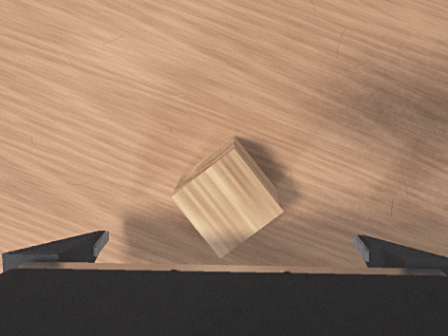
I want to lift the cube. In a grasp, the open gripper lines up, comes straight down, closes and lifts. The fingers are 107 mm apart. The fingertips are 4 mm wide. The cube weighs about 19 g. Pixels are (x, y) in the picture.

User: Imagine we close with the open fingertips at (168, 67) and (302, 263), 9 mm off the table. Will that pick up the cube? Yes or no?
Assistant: Yes
